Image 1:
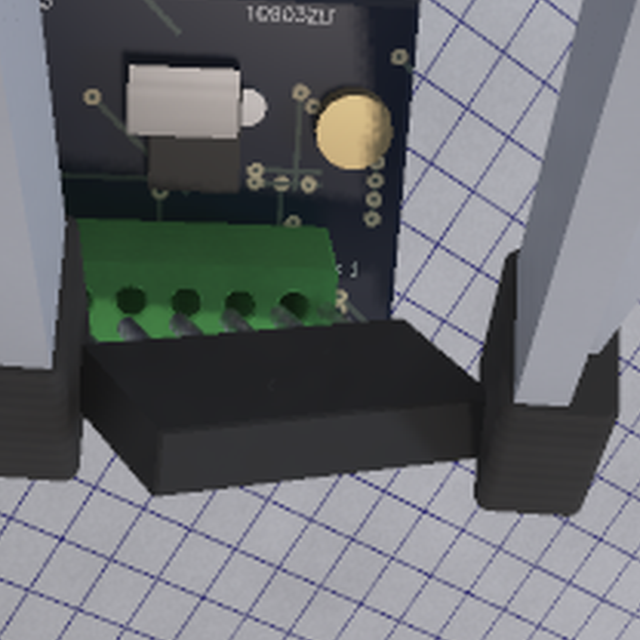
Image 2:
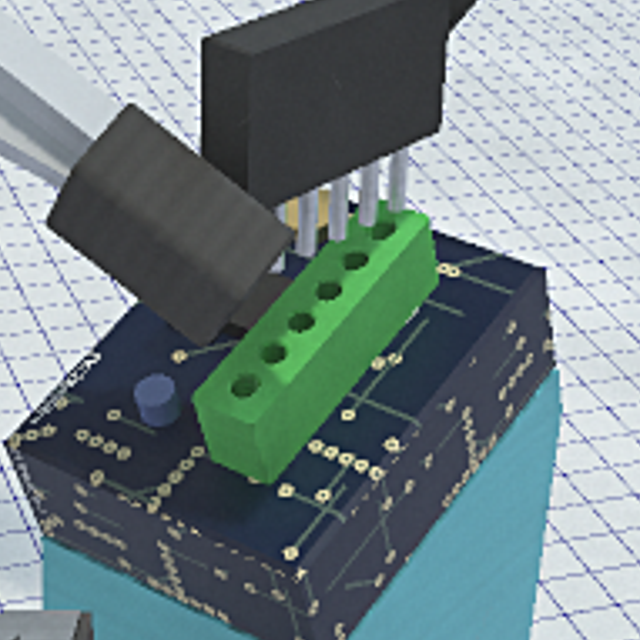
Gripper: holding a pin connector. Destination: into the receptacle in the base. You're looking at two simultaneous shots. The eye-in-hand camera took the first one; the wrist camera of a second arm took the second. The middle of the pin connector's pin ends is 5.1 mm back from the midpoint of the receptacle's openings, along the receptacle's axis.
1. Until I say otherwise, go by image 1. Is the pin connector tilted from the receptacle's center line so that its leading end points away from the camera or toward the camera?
Toward

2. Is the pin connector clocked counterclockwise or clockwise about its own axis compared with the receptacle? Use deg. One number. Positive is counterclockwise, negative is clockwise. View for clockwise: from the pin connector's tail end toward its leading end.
-4
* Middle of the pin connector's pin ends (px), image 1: (204, 321)

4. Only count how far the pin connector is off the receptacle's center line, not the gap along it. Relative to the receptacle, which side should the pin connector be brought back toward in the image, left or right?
Left

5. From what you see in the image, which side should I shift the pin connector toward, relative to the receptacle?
The left

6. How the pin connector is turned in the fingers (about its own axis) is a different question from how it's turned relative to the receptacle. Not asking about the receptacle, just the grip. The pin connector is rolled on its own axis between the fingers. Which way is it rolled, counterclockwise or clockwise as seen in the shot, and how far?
Clockwise, 3°

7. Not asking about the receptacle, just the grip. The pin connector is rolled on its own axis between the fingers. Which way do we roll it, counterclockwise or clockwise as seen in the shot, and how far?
Counterclockwise, 3°
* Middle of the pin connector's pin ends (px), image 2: (321, 244)
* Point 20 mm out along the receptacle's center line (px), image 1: (166, 403)
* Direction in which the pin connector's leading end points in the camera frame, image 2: [-0.05, 0.85, 0.52]
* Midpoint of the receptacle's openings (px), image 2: (314, 304)
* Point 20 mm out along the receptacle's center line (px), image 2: (281, 162)
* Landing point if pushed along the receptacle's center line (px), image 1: (201, 297)

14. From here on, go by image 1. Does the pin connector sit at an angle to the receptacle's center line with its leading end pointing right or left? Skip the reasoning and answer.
Left
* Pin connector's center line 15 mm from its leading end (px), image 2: (328, 109)
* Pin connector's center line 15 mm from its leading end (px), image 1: (274, 390)
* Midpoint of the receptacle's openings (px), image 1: (158, 303)
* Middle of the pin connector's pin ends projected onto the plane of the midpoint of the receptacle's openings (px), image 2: (329, 278)
